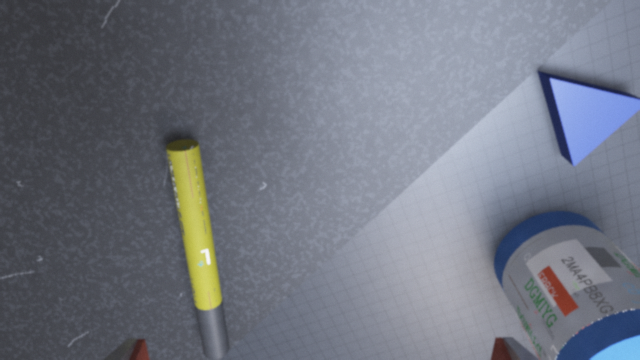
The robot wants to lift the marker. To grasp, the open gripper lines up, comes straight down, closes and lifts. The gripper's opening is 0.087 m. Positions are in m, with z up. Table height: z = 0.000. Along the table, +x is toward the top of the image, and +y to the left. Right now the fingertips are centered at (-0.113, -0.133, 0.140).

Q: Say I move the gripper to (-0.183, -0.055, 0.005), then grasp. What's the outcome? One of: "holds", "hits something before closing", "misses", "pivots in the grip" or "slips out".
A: holds

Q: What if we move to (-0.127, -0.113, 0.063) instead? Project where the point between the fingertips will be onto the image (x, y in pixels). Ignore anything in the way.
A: (271, 234)

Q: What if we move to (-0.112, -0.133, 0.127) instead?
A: (320, 315)
